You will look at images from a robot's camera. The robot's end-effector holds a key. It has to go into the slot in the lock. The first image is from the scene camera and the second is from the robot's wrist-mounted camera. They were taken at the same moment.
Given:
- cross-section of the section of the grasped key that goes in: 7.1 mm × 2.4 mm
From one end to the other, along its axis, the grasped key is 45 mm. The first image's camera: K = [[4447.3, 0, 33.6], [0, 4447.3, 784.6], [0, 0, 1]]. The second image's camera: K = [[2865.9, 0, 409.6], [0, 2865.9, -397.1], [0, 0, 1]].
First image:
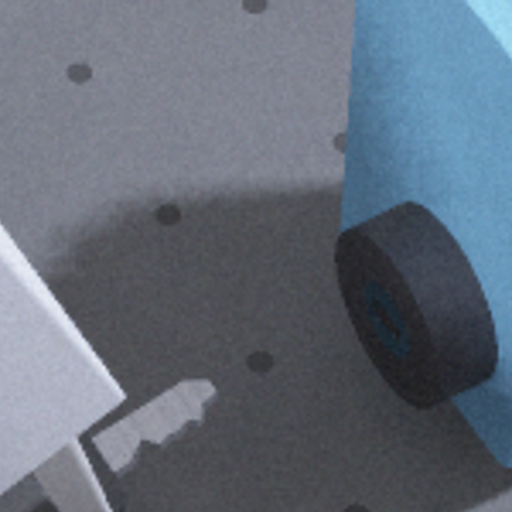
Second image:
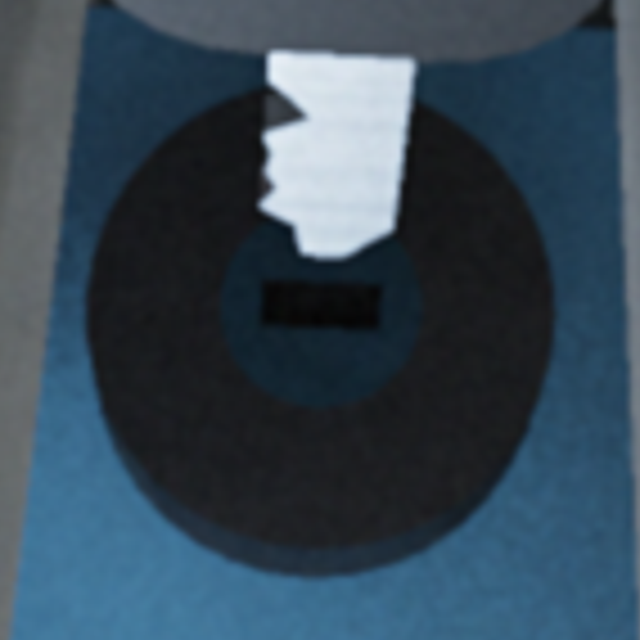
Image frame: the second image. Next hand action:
Tilt the key's tail end 14° down in the image, pivoting on its leading end. Move the key 4.1 mm up in the image. Then push it straight in.
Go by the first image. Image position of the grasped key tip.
(214, 389)
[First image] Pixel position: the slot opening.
(386, 320)
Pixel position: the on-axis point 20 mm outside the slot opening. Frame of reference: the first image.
(276, 373)
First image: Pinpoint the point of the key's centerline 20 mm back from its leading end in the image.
(104, 459)
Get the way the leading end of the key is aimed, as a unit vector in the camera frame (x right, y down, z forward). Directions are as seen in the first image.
[0.85, -0.53, 0.00]
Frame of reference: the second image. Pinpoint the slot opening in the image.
(321, 305)
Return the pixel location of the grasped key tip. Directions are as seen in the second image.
(323, 234)
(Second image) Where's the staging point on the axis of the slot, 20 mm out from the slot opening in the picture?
(327, 218)
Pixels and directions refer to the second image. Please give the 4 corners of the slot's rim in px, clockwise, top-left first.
(261, 278), (382, 283), (380, 331), (259, 326)
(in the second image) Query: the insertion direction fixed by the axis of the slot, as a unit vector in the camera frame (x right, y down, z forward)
[-0.05, 0.47, 0.88]
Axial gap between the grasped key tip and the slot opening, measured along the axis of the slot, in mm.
31.3 mm
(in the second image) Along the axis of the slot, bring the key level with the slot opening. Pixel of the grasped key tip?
(314, 368)
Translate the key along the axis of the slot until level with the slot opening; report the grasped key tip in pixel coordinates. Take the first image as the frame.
(389, 305)
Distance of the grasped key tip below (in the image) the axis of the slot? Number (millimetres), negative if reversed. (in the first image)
-1.9
